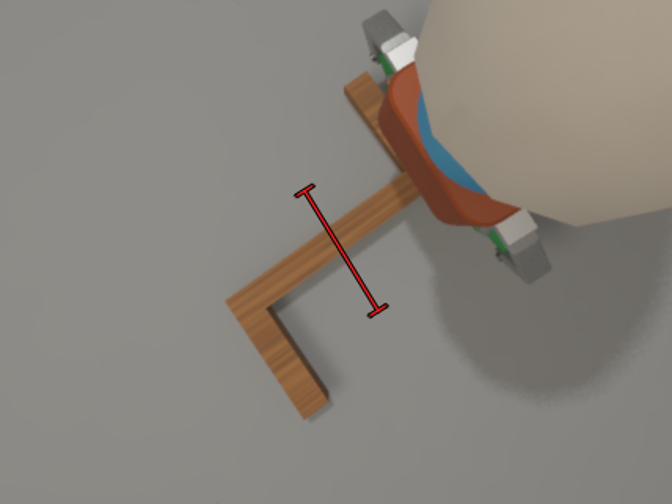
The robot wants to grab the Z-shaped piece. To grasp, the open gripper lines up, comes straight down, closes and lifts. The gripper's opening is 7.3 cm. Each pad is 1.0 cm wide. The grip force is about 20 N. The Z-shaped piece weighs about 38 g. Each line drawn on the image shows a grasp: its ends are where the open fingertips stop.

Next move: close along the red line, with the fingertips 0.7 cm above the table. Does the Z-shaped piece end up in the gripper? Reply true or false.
true
